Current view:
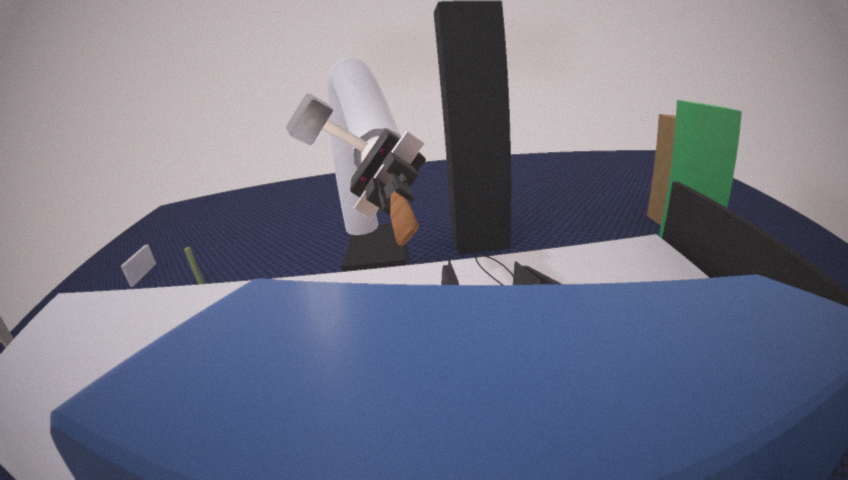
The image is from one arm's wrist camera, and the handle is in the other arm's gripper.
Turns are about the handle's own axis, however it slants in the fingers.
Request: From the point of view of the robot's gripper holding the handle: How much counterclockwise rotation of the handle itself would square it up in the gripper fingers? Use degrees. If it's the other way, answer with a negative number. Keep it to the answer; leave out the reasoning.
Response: -5
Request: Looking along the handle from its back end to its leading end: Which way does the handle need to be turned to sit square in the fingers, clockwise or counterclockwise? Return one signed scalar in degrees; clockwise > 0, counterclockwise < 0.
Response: 5
